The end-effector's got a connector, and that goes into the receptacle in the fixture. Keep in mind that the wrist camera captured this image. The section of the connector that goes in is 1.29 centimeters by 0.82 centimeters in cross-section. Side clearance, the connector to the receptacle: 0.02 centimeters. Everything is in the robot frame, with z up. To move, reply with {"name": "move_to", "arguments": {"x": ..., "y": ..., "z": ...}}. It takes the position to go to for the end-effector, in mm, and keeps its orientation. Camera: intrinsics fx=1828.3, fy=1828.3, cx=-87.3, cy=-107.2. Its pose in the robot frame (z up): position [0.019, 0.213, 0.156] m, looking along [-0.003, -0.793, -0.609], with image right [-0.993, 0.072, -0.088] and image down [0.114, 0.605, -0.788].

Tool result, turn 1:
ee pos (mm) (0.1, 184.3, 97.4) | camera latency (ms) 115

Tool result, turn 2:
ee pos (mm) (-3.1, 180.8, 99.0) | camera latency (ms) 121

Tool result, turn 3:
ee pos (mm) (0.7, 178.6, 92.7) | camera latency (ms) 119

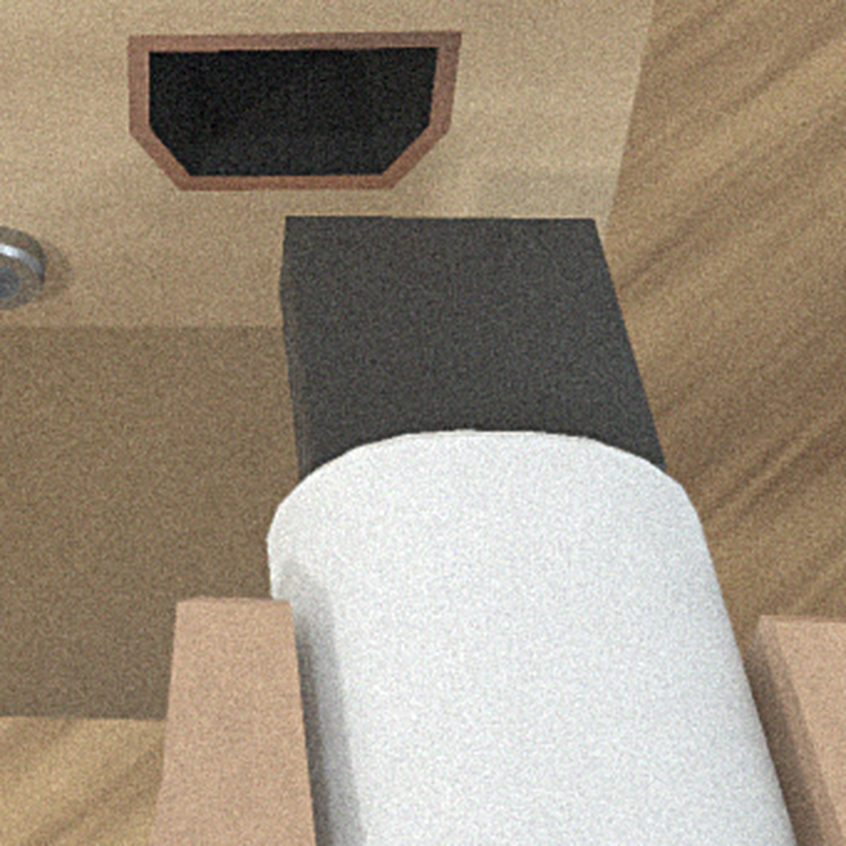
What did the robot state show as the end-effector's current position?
(0.7, 178.6, 92.7)
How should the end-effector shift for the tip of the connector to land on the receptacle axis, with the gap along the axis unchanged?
{"name": "move_to", "arguments": {"x": 5.9, "y": 177.8, "z": 93.9}}
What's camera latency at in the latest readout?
119 ms
